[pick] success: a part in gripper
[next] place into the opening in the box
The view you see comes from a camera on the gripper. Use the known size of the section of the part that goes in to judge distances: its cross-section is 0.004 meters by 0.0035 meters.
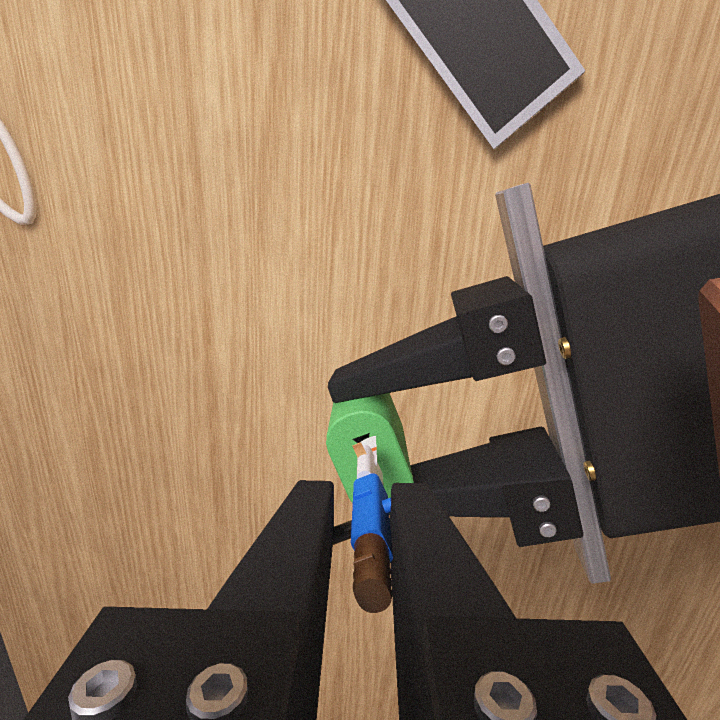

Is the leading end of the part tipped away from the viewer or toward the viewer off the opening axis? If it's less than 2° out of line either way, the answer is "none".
none
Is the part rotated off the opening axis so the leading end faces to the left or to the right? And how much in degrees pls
0°
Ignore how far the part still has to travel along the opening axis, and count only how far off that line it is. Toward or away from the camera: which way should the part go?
Away from the camera
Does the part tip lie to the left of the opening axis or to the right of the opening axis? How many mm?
1.8 mm right
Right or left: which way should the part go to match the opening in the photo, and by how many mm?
Left, 1.8 mm
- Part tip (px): (369, 439)
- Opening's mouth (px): (362, 440)
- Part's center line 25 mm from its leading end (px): (370, 495)
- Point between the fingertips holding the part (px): (362, 510)
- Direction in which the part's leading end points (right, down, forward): [0.01, -0.26, 0.97]
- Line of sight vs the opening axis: 25°
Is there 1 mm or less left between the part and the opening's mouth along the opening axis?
No
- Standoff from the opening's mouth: 6.4 mm
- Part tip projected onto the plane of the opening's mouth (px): (369, 428)
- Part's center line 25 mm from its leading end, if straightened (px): (370, 495)
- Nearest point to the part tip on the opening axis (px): (362, 451)
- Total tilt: 0°
